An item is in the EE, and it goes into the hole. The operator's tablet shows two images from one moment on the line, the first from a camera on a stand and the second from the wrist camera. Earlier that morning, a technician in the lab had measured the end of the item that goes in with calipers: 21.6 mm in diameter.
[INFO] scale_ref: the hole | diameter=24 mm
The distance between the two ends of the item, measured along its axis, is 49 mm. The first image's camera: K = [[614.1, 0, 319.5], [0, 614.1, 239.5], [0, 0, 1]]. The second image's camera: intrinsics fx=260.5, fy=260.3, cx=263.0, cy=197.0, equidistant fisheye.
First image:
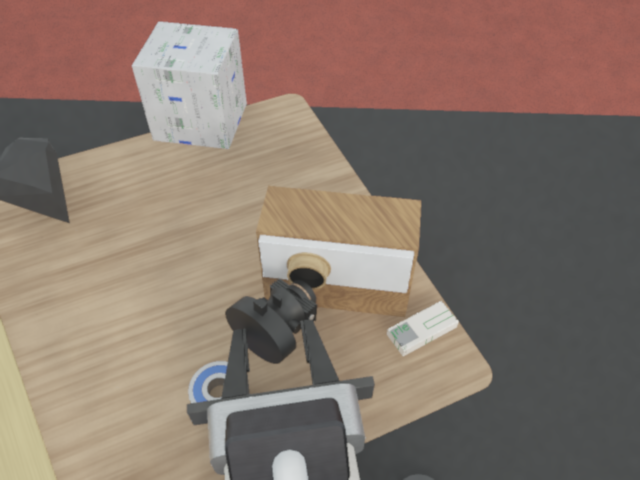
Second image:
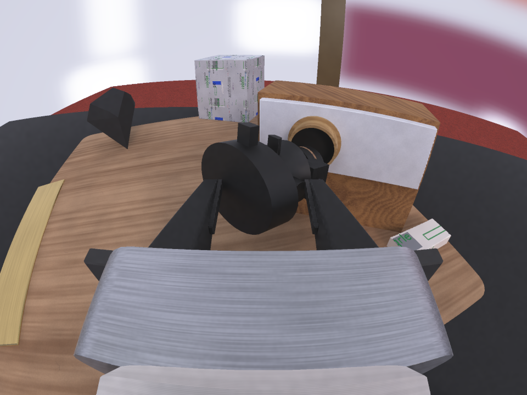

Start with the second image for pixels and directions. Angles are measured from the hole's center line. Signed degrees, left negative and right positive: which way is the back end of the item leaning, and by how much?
-34°
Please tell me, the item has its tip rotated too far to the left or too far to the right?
Too far to the right.
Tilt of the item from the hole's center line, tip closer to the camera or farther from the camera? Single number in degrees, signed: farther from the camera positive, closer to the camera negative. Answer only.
3
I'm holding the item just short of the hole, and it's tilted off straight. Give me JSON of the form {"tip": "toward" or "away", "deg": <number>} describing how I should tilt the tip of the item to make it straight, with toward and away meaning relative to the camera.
{"tip": "toward", "deg": 3}
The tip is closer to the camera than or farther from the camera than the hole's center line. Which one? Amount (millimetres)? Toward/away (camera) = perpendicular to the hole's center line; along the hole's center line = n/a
6.5 mm farther
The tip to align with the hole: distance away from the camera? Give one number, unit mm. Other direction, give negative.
-6.5
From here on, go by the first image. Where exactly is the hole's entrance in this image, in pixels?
(306,278)
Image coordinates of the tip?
(305,293)
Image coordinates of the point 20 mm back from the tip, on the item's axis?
(284,309)
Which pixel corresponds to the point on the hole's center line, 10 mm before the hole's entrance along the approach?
(304,290)
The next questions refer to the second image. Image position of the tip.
(309,165)
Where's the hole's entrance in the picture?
(312,148)
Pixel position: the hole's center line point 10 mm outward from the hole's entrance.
(309,156)
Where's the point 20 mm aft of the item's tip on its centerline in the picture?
(281,173)
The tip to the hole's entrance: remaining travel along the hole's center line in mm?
7.6 mm
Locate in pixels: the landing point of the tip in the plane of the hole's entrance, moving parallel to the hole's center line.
(310,159)
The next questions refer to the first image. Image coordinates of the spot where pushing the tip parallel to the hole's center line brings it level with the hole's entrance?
(306,283)
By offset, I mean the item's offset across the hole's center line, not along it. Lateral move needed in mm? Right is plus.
-0.8 mm
